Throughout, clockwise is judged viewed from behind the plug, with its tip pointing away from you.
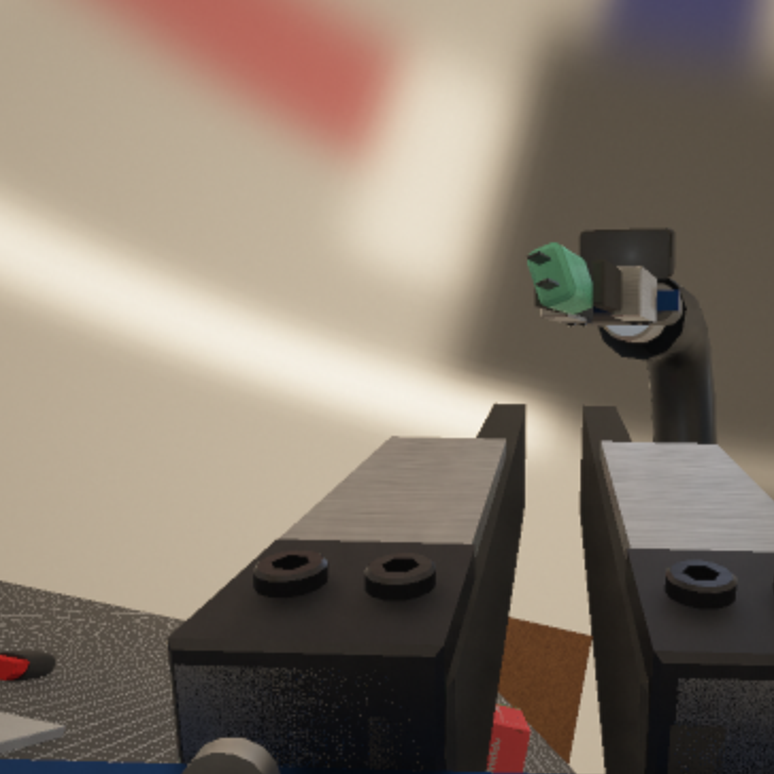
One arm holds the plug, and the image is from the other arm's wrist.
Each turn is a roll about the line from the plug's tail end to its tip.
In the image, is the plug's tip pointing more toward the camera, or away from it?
Toward
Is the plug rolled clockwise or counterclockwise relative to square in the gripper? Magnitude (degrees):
Clockwise, 20°
